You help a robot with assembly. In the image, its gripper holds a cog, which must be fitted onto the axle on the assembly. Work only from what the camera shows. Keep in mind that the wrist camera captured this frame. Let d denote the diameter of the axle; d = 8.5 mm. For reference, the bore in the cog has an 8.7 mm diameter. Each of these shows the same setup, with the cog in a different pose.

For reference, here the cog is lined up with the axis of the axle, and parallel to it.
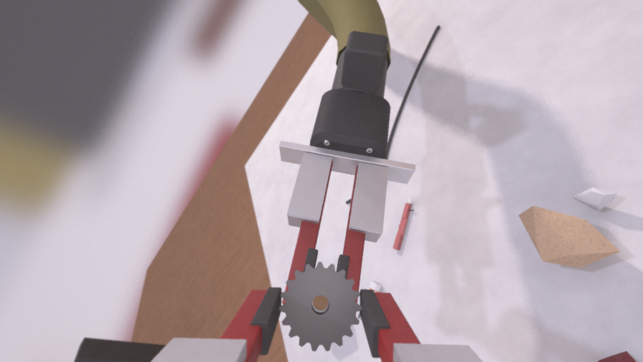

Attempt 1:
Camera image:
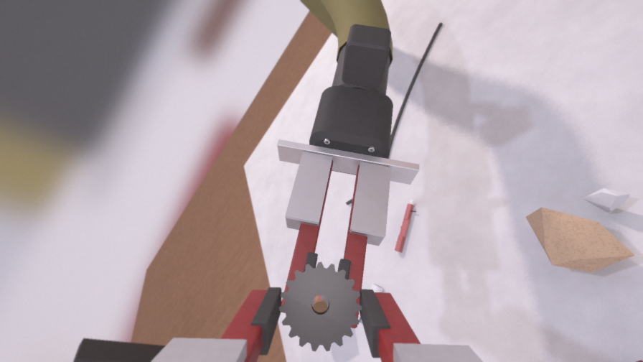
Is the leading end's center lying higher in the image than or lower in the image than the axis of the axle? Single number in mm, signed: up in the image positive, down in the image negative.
3.5
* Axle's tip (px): (320, 310)

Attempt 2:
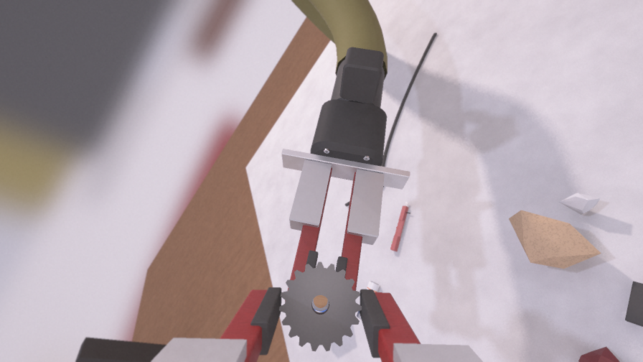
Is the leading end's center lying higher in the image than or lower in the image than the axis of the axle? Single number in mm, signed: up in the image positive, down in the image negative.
0.1
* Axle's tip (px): (320, 300)
